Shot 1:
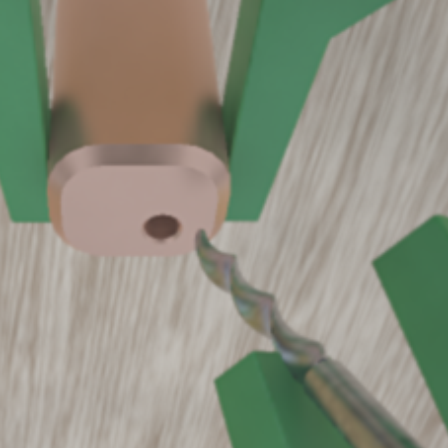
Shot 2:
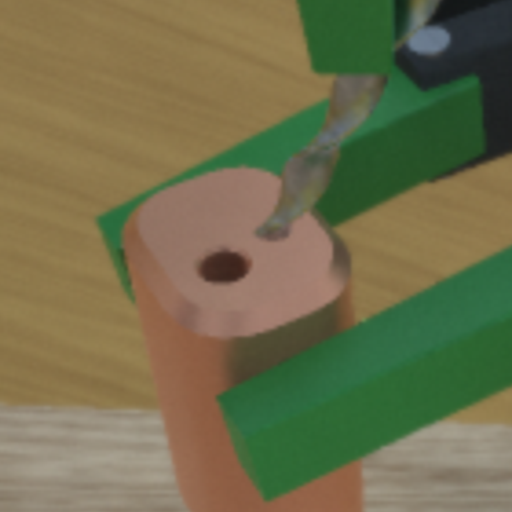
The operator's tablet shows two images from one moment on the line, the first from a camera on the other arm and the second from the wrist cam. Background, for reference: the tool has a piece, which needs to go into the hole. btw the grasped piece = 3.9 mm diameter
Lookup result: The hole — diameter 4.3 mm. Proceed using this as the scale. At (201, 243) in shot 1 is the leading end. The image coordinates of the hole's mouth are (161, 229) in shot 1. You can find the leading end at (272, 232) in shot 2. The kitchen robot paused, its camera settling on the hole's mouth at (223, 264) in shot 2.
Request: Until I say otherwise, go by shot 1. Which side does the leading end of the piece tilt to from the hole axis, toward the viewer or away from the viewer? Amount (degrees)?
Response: away, 22°

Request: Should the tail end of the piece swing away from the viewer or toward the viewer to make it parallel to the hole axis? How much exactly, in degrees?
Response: away, 22°

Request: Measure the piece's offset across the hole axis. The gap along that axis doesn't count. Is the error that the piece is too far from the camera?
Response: No

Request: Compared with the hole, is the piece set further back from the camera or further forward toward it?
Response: Further forward

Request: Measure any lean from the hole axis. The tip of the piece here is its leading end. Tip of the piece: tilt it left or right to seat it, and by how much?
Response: Right by 17°

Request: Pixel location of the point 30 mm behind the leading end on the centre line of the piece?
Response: (325, 380)

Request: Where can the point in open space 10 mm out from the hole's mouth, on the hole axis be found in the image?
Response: (165, 292)

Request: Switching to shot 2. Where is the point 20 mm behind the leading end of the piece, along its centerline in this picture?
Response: (374, 60)

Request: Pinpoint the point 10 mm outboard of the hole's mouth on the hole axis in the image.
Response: (210, 177)

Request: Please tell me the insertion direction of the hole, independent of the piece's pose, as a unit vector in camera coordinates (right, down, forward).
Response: [-0.03, 0.64, 0.77]

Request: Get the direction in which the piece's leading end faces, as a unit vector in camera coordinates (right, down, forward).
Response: [-0.49, 0.56, 0.67]

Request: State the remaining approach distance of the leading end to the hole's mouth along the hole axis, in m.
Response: 0.005 m

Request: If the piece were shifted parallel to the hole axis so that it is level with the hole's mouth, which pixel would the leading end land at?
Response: (277, 278)

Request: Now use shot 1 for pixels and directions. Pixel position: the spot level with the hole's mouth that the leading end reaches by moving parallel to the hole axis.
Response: (198, 209)
